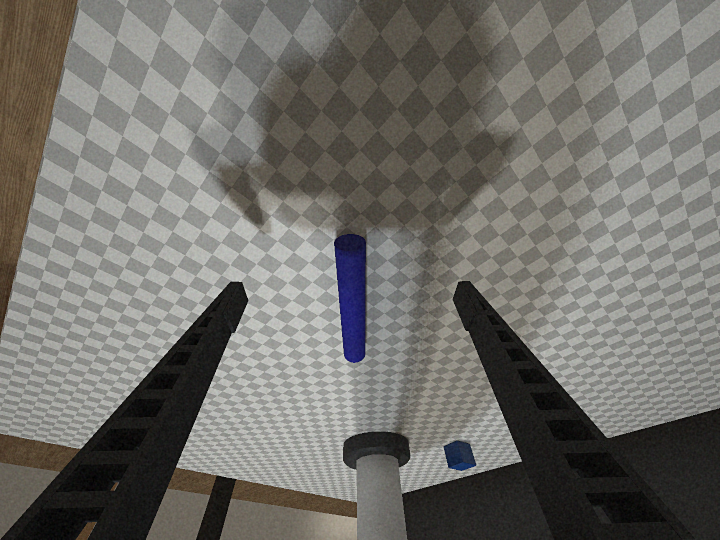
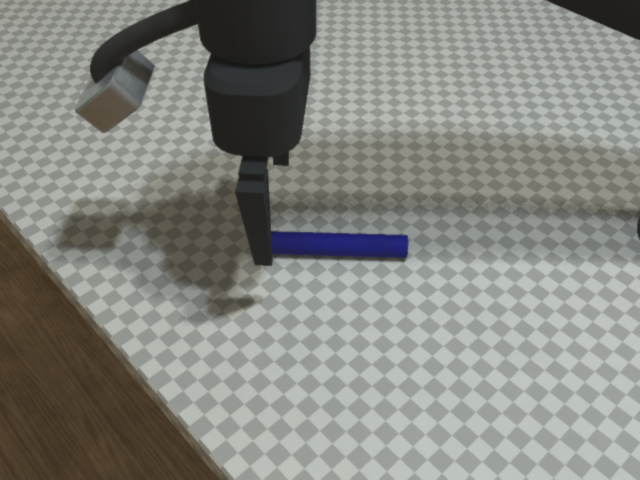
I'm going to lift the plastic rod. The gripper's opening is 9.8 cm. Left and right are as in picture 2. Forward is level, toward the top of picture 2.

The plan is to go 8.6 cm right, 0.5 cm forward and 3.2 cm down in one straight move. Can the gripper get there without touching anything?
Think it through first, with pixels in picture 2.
Path of the gripper's tip: [273, 209] to [386, 233]
Height above the table: 4.4 cm to 1.2 cm
Nothing is in the way.
Answer: Yes
